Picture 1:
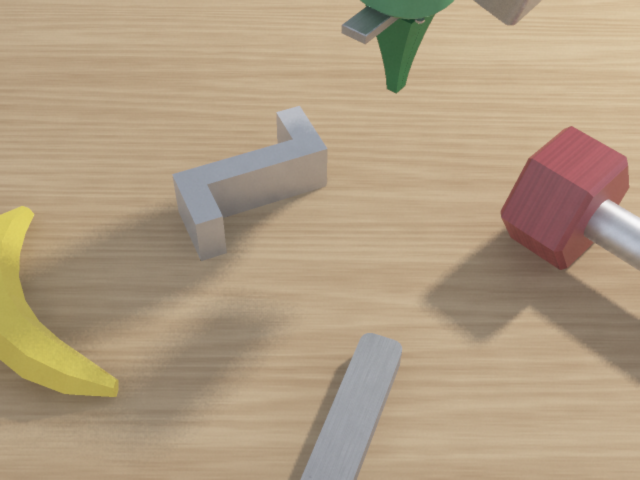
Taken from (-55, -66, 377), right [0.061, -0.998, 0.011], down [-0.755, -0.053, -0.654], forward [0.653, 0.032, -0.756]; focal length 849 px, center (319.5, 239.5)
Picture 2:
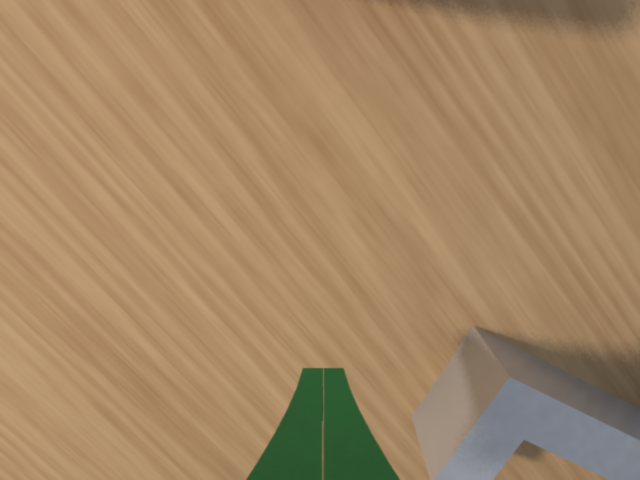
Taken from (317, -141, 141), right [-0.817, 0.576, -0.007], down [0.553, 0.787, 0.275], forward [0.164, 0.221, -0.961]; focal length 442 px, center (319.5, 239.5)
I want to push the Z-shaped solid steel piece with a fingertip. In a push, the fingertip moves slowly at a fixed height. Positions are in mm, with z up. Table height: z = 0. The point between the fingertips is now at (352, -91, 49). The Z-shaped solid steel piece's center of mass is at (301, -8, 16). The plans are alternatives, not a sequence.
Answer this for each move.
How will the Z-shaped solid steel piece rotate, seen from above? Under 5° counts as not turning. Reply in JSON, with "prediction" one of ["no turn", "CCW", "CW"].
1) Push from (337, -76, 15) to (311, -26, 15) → {"prediction": "no turn"}
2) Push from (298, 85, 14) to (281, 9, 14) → {"prediction": "CCW"}
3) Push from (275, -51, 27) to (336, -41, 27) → {"prediction": "CCW"}
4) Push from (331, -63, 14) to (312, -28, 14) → {"prediction": "no turn"}
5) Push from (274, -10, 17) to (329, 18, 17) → {"prediction": "CW"}
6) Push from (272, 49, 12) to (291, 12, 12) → {"prediction": "no turn"}
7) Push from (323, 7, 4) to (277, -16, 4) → {"prediction": "CCW"}
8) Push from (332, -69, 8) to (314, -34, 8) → {"prediction": "no turn"}
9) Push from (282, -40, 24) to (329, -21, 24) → {"prediction": "CCW"}
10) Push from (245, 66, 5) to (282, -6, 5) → {"prediction": "CCW"}
